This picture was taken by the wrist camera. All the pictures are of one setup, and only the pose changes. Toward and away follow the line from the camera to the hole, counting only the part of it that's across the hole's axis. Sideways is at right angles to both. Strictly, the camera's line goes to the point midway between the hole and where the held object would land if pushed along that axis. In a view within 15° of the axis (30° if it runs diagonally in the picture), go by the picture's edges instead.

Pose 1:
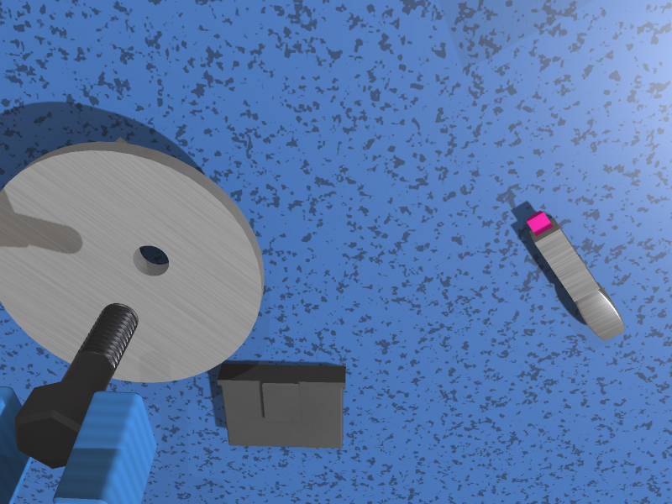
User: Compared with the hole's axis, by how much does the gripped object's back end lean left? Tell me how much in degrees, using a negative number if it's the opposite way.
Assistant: 0
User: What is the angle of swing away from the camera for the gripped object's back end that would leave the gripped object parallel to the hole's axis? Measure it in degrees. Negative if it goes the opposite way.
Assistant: 0
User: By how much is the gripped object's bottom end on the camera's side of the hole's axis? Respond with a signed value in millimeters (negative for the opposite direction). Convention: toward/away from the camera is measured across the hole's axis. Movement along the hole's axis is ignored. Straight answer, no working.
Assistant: 0

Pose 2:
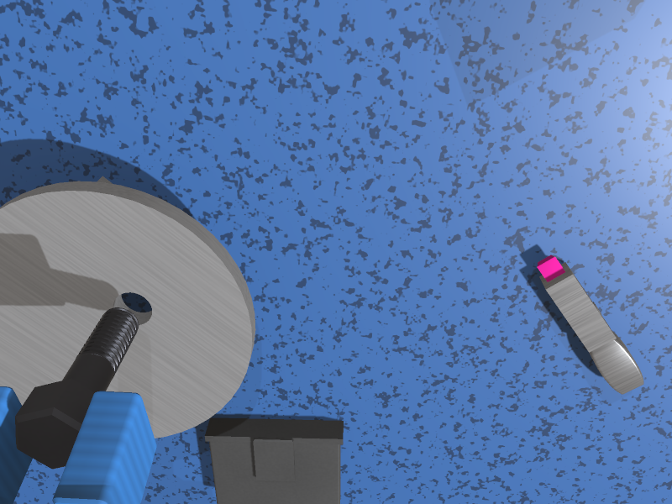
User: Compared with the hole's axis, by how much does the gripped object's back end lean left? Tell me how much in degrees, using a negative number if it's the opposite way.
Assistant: -1
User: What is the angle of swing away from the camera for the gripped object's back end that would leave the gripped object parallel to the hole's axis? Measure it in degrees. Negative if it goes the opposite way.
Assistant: -1
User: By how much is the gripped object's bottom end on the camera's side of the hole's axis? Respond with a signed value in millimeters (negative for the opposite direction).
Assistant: 1

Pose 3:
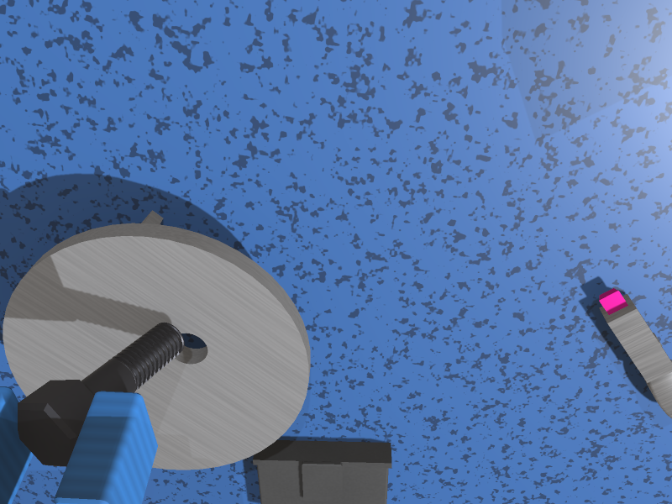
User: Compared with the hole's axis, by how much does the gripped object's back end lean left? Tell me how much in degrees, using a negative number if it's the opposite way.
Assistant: 22
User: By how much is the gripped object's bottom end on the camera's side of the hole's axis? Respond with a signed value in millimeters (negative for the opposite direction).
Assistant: 4

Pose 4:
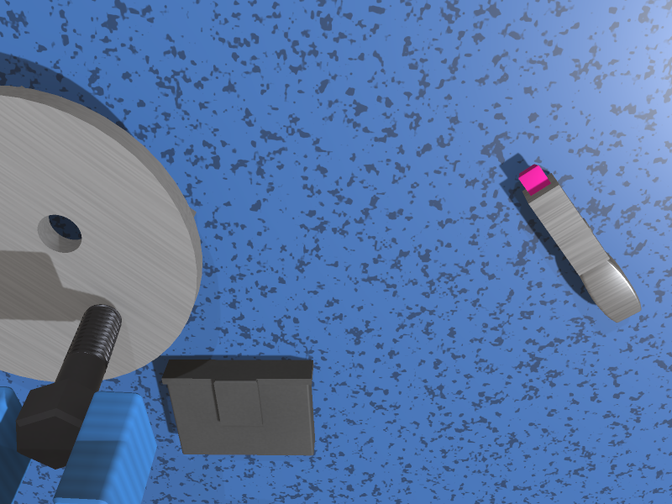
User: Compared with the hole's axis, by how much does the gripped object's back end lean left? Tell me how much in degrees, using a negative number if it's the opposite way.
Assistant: -5
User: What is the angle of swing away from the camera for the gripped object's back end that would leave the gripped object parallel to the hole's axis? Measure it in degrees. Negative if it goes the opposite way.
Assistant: 5
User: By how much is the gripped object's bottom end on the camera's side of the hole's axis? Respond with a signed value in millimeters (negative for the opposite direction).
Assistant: -12

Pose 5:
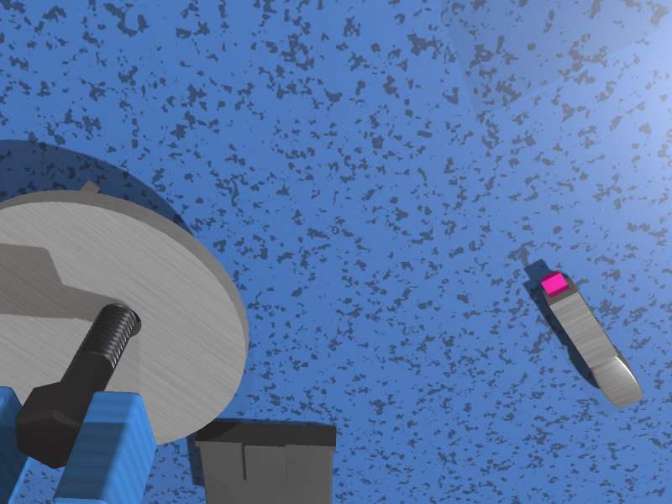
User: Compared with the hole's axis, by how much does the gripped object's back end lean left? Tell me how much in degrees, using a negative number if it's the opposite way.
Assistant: 0
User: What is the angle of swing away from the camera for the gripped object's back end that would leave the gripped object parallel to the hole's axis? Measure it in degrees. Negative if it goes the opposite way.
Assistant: 0
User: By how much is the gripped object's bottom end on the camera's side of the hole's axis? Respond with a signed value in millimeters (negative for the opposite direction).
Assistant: 2

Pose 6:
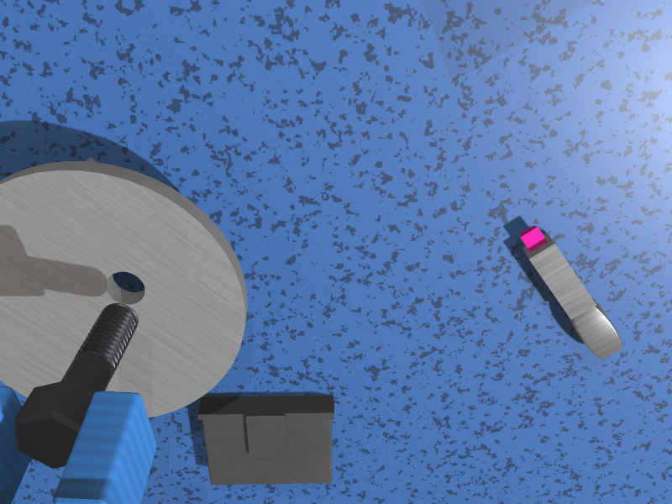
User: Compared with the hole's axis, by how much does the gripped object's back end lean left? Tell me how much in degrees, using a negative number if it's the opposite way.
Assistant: 1
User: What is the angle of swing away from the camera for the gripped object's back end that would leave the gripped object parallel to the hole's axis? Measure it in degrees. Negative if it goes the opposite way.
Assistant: -4

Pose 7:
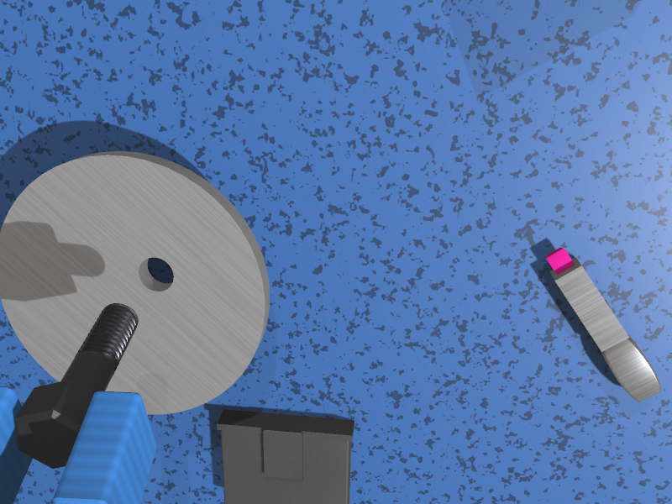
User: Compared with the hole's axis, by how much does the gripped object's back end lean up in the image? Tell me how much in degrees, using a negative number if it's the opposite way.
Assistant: -12
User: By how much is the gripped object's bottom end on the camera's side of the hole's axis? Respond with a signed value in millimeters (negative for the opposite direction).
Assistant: -2

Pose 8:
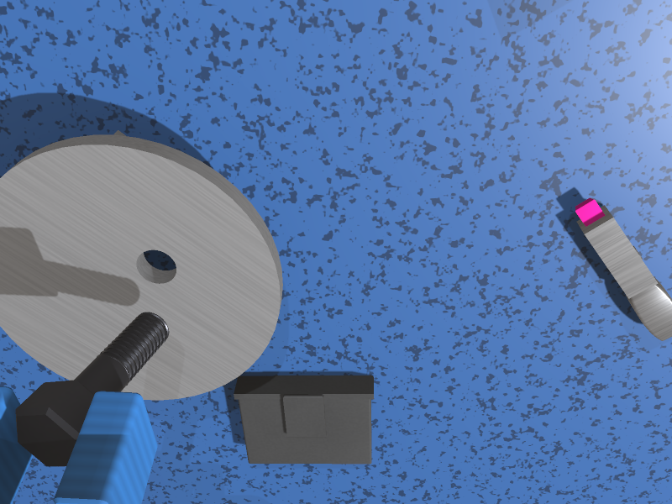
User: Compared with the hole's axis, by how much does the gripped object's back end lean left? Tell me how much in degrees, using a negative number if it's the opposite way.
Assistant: 14
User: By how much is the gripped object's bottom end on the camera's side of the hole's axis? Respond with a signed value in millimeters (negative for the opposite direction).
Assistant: -7
